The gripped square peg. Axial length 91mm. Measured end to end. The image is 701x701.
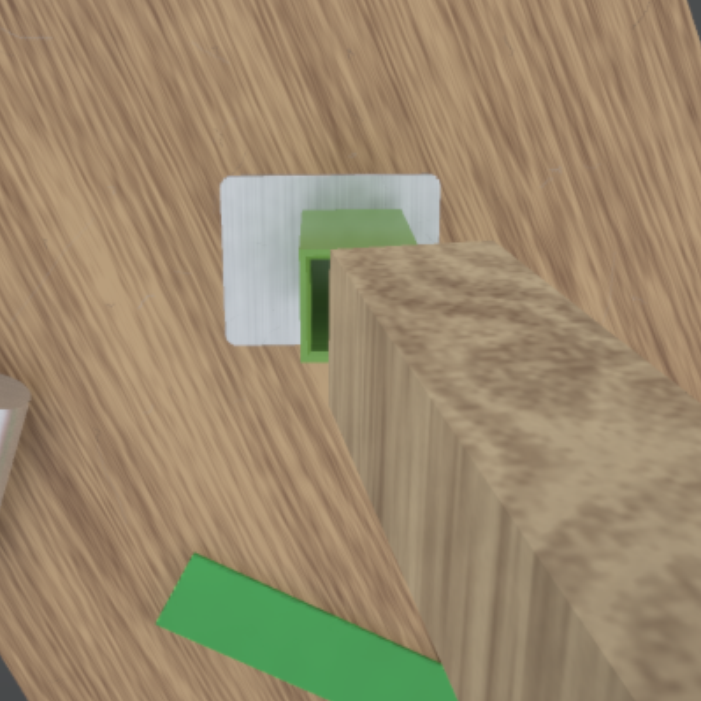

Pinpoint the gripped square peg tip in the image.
(409, 323)
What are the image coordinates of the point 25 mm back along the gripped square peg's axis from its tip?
(475, 410)
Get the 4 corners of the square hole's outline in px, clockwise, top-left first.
(310, 260), (408, 259), (406, 351), (311, 352)
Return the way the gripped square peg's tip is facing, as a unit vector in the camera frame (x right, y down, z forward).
[-0.19, -0.31, 0.93]
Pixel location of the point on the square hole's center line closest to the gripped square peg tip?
(388, 495)
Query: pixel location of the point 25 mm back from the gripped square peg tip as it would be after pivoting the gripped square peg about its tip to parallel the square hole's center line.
(433, 397)
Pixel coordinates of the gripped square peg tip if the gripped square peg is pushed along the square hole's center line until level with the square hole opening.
(370, 200)
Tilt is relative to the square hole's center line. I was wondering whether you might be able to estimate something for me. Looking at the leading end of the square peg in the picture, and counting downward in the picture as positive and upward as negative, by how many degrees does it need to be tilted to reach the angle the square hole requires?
+4°
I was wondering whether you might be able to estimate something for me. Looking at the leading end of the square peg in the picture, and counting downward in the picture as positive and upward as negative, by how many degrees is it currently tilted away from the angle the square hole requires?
-4°
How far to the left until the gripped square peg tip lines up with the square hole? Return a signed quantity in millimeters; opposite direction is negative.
2
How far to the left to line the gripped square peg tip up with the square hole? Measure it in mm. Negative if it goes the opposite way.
2
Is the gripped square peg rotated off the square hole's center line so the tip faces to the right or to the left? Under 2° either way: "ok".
left
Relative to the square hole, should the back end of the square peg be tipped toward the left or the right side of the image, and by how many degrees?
Toward the left side, 11 degrees
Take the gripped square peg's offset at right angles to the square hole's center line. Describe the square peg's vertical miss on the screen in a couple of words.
Too far up
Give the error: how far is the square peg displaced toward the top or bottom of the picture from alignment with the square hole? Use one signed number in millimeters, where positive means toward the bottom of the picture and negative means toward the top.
-26 mm
